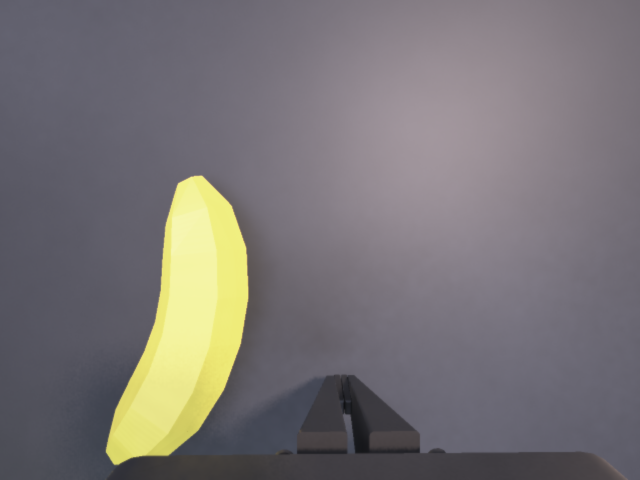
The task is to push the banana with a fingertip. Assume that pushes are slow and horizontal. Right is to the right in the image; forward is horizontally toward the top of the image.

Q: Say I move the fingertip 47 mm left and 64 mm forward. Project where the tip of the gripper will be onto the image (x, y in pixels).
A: (224, 223)

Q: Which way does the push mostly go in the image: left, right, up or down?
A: up

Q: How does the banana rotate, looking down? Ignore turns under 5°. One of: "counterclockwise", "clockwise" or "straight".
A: counterclockwise

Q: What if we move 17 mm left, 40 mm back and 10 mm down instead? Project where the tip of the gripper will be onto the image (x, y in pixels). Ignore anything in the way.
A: (298, 468)

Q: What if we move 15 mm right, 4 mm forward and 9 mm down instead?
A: (375, 364)
